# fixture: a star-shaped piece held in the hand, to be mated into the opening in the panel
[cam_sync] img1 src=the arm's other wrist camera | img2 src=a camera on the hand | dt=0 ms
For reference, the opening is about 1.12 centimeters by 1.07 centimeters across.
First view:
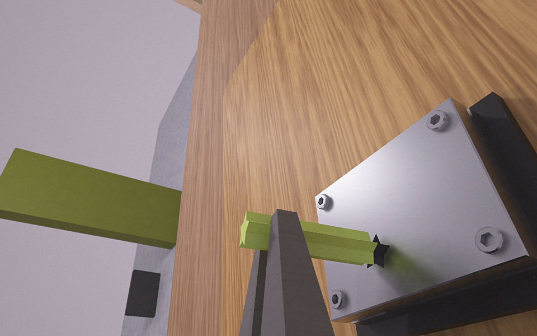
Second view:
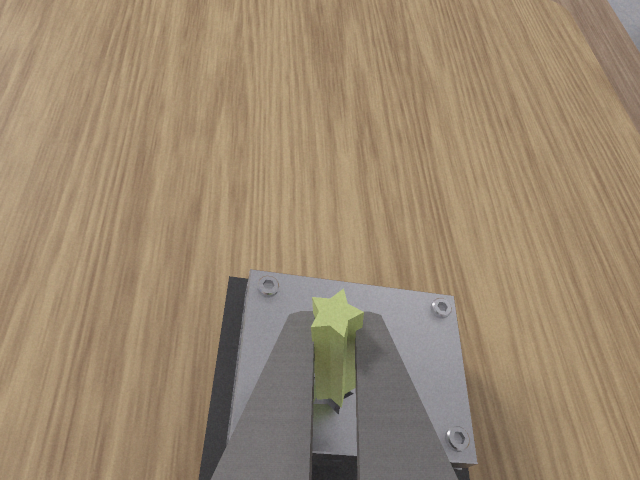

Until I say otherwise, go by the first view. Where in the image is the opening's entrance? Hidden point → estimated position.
(375, 252)
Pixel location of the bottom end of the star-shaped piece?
(368, 250)
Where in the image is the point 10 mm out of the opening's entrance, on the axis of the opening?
(351, 246)
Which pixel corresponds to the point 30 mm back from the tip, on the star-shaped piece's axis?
(274, 235)
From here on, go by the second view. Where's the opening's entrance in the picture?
(331, 391)
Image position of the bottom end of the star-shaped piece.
(334, 387)
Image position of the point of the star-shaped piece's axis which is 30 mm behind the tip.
(334, 333)
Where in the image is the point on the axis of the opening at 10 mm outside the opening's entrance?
(341, 379)
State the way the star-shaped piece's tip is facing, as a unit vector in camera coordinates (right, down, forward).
[0.02, 0.60, 0.80]
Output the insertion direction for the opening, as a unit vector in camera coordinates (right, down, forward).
[-0.22, 0.54, 0.81]
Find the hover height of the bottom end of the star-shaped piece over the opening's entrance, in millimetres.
3 mm
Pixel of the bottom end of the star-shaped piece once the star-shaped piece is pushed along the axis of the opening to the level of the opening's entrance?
(331, 390)
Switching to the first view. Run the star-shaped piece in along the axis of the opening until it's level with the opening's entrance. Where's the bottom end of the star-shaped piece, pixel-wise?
(375, 252)
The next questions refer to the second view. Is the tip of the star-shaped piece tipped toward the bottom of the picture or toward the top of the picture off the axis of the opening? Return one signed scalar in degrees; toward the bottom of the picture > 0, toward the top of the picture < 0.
+4
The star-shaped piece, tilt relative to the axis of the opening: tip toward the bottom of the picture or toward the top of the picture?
Down
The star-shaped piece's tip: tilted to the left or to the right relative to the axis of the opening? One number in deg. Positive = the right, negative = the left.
+14
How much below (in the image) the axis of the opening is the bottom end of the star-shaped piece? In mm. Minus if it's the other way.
0
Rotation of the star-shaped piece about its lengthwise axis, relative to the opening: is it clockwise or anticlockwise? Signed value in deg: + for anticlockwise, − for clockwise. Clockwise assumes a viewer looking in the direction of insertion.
0
